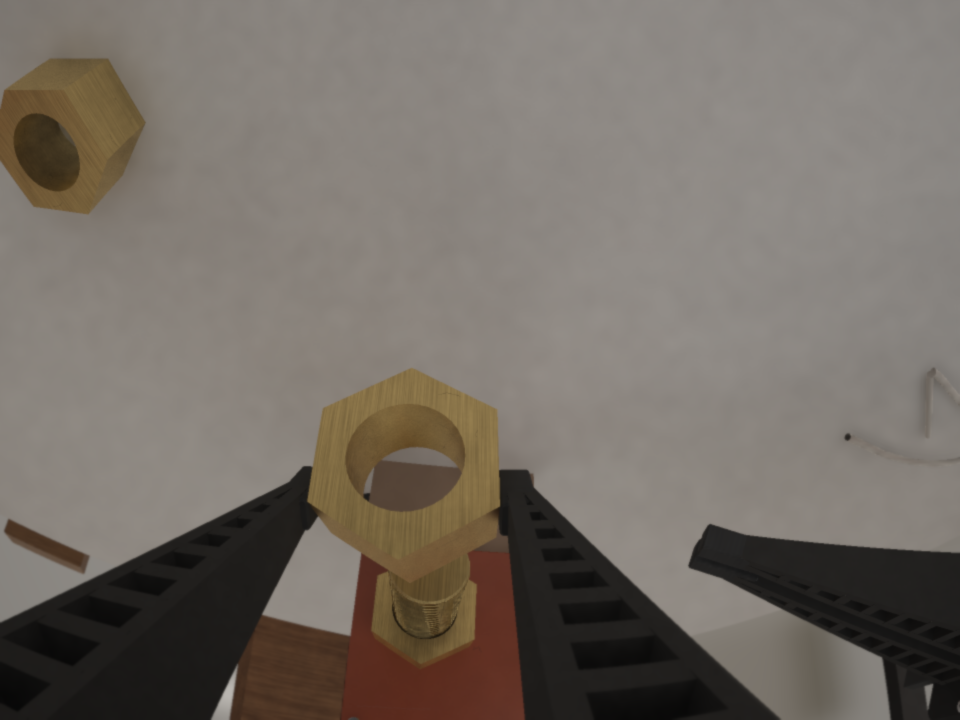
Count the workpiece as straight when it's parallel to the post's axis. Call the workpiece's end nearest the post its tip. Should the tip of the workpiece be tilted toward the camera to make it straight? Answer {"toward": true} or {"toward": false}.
{"toward": true}

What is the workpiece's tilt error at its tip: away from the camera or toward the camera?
The tip is off by 3° away from the camera.

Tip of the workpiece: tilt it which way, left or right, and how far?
6° to the left

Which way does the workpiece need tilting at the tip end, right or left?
Left

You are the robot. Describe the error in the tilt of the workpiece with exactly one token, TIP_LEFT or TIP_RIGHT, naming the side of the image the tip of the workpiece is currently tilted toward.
TIP_RIGHT

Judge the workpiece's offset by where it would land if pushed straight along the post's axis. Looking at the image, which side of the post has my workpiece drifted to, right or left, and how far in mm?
Left, 4.6 mm

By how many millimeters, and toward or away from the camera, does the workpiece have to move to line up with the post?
8.8 mm toward the camera.

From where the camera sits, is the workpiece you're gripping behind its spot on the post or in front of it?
Behind

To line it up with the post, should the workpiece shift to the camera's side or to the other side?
the camera's side
